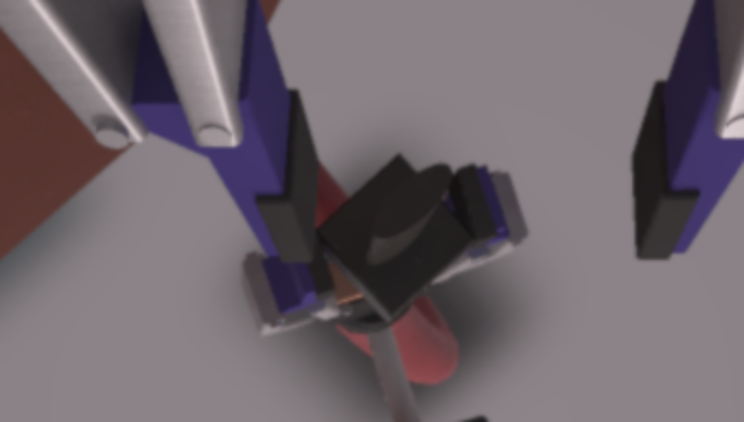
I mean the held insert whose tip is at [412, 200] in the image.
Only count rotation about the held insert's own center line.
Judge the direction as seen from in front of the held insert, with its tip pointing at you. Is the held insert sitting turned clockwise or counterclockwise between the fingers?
counterclockwise
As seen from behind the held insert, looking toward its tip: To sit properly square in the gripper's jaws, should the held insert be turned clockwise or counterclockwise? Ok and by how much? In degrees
24° counterclockwise
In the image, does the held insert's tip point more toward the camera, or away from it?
toward
